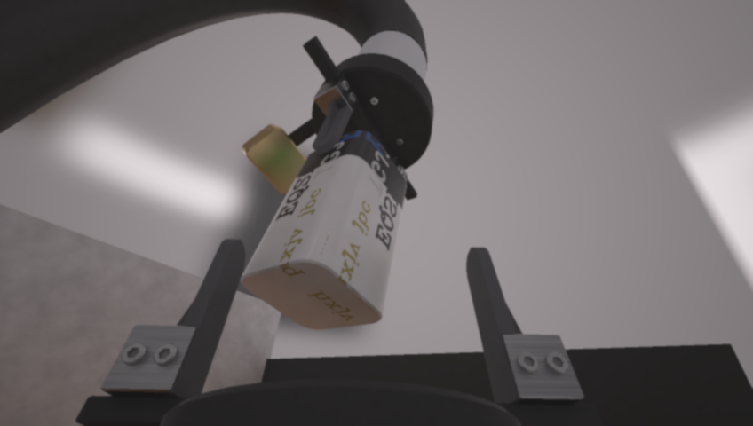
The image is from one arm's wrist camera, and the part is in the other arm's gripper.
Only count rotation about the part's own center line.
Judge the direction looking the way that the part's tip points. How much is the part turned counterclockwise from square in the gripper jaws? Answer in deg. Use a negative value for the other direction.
-3
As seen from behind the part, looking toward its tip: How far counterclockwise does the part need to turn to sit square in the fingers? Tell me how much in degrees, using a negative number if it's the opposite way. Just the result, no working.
3
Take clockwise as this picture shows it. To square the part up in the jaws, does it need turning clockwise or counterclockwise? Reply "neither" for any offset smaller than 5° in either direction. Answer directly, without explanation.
neither
